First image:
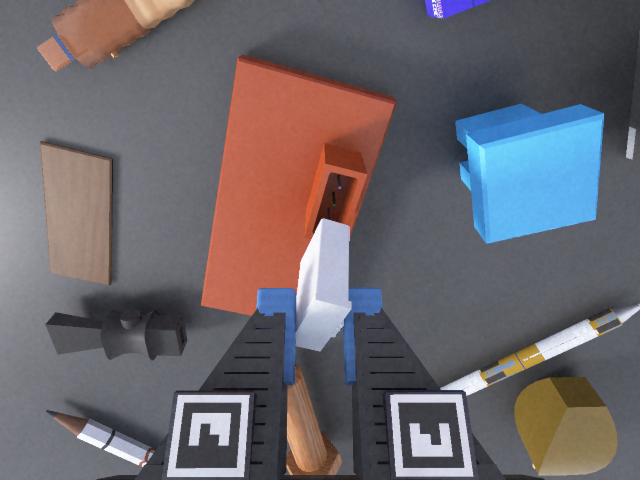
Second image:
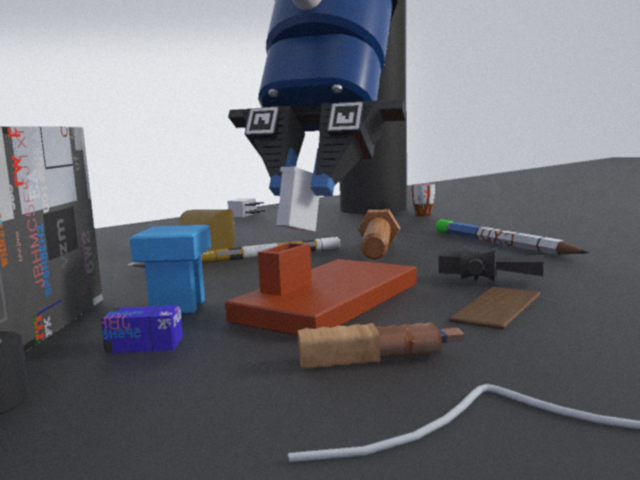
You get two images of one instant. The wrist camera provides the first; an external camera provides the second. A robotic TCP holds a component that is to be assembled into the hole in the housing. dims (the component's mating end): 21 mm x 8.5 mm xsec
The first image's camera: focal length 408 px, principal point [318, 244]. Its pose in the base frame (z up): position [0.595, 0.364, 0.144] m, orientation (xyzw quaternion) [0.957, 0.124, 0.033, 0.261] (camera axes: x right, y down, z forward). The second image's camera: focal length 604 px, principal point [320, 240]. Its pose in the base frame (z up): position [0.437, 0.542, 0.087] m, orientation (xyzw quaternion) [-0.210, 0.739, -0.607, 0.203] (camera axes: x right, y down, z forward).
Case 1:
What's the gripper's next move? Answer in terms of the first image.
Swing the component's rear end 4 degrees right and 16 degrees closer to the camera, pivoting on its leading end. Roll it 5 degrees counterclockwise, as seen from its rear end. Move the component 0.4 cm right and 0.8 cm closer to the camera. Then slide it straight in.

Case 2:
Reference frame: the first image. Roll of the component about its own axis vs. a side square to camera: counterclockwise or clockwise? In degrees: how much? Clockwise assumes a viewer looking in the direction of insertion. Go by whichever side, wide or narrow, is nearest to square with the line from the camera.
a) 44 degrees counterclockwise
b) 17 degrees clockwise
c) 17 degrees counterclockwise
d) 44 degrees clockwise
b

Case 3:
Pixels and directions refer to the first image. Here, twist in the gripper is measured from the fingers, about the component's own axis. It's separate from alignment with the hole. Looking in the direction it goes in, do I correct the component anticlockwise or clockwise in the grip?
anticlockwise

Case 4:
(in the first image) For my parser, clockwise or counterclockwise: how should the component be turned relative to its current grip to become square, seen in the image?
counterclockwise
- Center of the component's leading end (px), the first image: [323, 244]
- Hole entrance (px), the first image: [334, 207]
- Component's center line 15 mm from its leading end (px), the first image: [321, 284]
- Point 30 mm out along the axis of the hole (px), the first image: [338, 260]
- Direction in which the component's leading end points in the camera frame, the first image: [0.06, -0.73, 0.68]
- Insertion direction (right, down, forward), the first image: [0.00, -0.51, 0.86]
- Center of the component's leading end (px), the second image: [296, 228]
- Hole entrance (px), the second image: [284, 247]
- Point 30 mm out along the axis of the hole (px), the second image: [280, 186]
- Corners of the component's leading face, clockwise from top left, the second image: [275, 225], [288, 225], [315, 231], [303, 231]
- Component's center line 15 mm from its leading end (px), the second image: [299, 198]
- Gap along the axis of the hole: 0.8 cm
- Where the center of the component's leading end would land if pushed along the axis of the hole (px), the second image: [297, 244]
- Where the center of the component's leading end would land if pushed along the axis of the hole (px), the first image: [323, 231]

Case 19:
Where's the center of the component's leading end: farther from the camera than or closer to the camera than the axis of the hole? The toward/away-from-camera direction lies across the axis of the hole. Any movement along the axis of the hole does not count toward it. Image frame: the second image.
Farther
